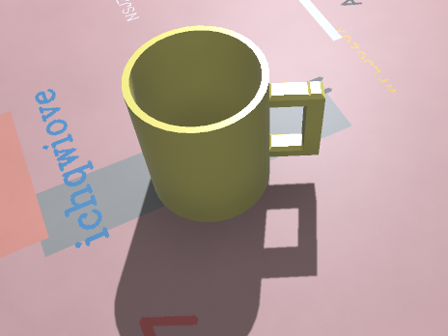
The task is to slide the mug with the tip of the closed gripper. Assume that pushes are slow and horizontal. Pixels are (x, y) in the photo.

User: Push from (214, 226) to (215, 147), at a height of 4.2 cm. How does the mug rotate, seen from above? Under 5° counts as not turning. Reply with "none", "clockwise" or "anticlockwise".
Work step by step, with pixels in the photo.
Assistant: In the photo, it goes mostly up.
The center of mass is at (217, 134). Projected to the push's height, it's at (216, 126).
The push's line passes through the center of mass.
Pushing up, through the center of mass, slides it with almost no turn.
Answer: none
